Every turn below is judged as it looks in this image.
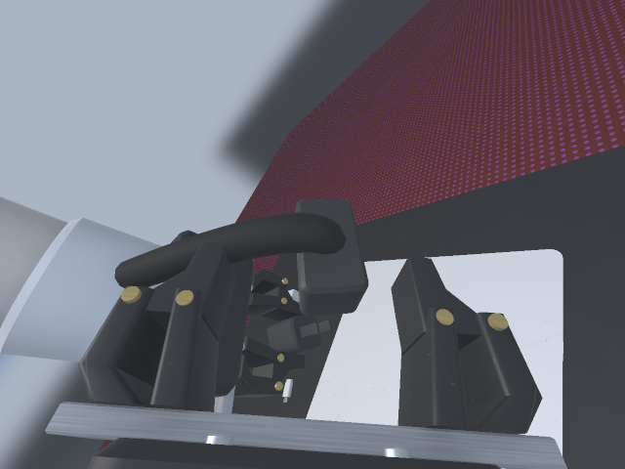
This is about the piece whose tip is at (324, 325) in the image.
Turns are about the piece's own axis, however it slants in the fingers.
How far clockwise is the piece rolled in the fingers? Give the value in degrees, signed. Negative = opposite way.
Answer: -20
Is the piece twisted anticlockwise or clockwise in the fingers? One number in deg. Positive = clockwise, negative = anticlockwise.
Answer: -20
